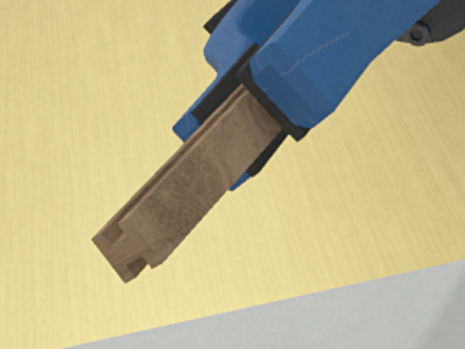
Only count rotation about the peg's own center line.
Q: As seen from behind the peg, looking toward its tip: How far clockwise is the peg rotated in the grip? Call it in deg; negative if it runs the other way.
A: -7
